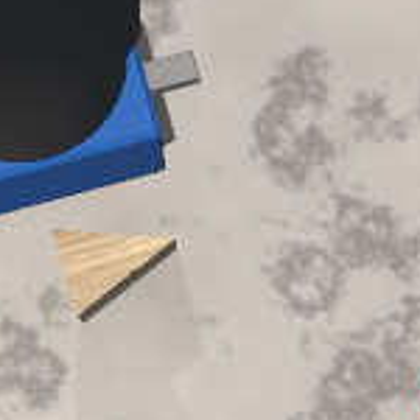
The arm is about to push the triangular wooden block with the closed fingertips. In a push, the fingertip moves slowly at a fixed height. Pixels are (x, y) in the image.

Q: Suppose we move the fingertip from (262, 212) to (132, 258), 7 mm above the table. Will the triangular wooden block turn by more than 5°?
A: No
